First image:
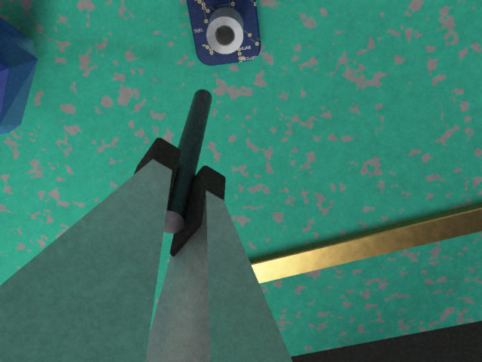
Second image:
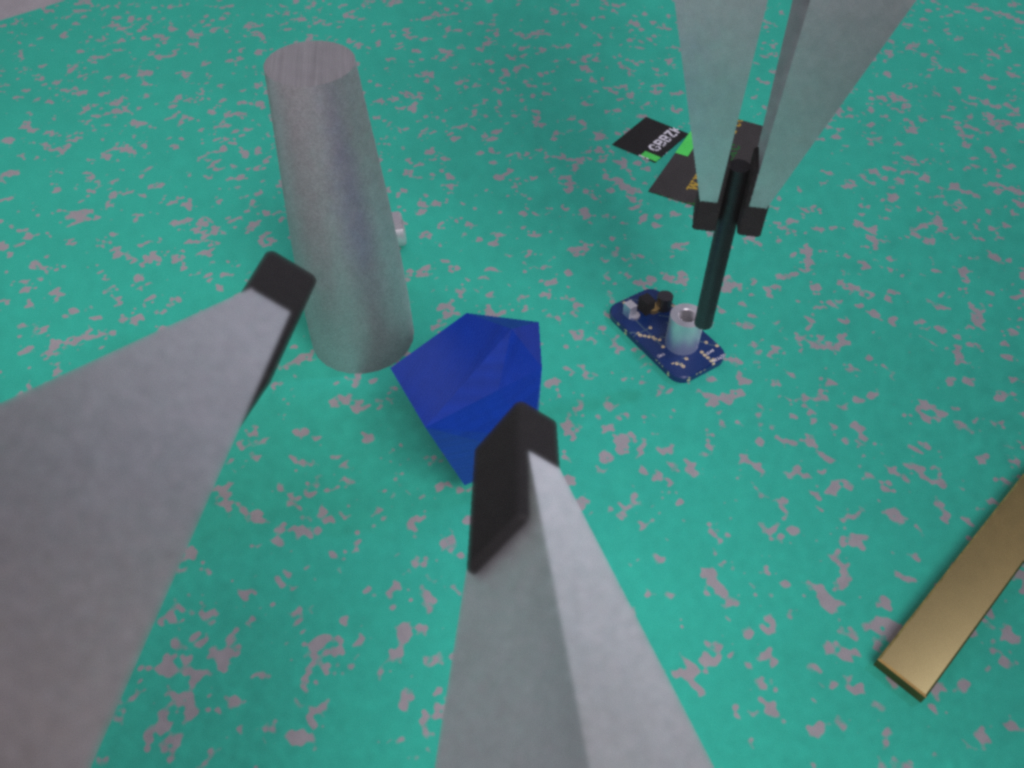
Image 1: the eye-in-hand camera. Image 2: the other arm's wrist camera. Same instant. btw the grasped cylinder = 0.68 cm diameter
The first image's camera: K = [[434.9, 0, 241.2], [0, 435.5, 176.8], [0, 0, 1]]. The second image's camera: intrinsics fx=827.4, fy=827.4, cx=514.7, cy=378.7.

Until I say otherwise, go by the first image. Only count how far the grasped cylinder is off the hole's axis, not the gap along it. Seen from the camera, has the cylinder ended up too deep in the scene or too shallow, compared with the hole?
Too deep
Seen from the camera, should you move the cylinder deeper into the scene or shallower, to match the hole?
Shallower
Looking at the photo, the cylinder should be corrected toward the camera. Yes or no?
Yes
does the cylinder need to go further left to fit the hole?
no
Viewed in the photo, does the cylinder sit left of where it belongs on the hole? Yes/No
Yes
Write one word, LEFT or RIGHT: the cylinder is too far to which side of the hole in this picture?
LEFT
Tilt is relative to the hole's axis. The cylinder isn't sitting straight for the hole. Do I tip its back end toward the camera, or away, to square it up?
Toward
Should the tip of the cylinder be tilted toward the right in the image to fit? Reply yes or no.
no
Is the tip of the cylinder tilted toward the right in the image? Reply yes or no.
yes
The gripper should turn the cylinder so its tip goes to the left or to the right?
So the tip goes to the left.
